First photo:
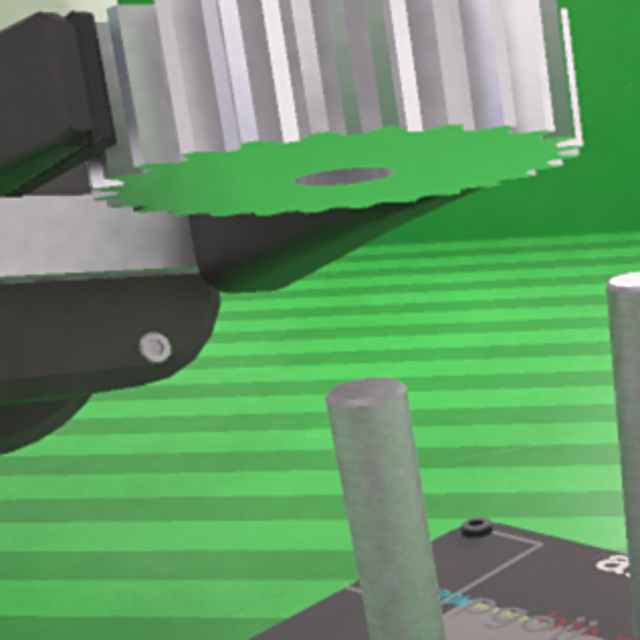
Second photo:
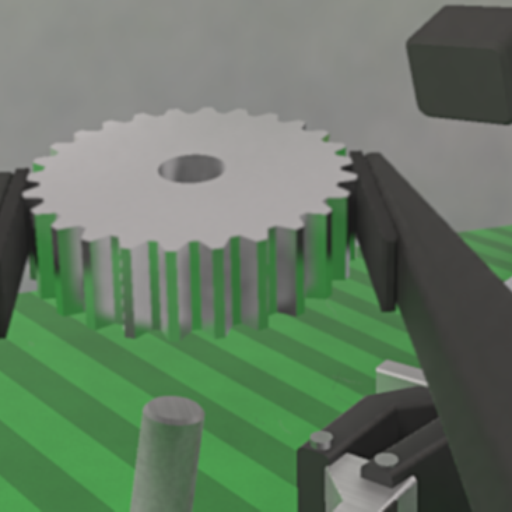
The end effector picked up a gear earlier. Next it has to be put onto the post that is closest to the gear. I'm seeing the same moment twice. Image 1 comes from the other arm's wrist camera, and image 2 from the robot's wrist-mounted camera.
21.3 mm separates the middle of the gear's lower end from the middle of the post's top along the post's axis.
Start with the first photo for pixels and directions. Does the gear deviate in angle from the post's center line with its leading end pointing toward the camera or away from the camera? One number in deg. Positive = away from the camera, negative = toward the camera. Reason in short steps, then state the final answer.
If it were straight, the gear would be seen about 83° from end-on
It's seen about 99° from end-on
Its back end leans 99 - 83 = 16° away from the camera, so its leading end points toward the camera
Answer: -16
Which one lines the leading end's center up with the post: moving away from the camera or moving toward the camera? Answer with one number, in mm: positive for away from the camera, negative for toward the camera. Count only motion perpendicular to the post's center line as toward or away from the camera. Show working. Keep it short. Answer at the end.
The first photo: leading end at (344, 176), post at (365, 388)
The second photo: leading end at (194, 247), post at (174, 407)
Let g be the gap along the axis, d the offset away from the first photo's camera, and s the offset to the right in the first photo
s ≈ 1.5 mm
In the first photo it looks 19.6 mm out along the axis: 0.96 g + 0.28 d = 19.6
In the second photo it looks 20.9 mm out along the axis: 0.92 g - 0.35 d + 0.18 s = 20.9
Solving: g = 21.3 mm, d = -3.0 mm
Answer: 3.0
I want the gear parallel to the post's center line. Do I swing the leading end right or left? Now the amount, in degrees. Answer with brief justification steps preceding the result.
Leading end at (344, 176)
10 mm back along its center line: (328, 65)
If it were straight, that would be at (325, 62)
The difference has a component of 2.2 px right
At about 11.03 px/mm, that's 2.2 / 11.03 = 0.2 mm
Its back end leans asin(0.2 / 10) = 1° that way, so its leading end points left
Answer: right, 1°
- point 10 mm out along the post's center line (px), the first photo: (348, 291)
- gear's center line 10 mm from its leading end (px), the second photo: (192, 181)
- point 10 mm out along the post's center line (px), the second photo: (183, 335)
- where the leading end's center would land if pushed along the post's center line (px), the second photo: (175, 397)
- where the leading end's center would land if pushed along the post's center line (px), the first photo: (381, 393)
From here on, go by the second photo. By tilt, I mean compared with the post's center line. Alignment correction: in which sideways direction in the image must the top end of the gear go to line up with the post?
Right
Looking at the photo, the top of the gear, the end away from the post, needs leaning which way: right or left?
right
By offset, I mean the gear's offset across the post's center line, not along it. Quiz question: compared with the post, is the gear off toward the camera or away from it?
Away from it
